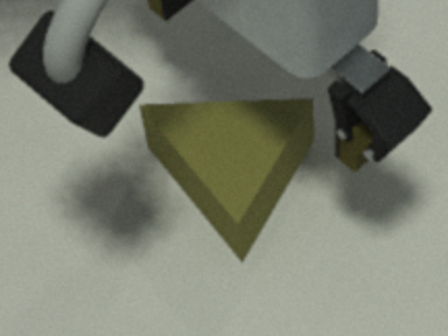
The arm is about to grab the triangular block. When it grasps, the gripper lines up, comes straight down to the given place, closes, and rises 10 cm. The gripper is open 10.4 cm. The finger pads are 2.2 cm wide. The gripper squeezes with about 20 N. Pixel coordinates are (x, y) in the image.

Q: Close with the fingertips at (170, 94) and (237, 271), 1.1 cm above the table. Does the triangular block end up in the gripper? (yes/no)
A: yes
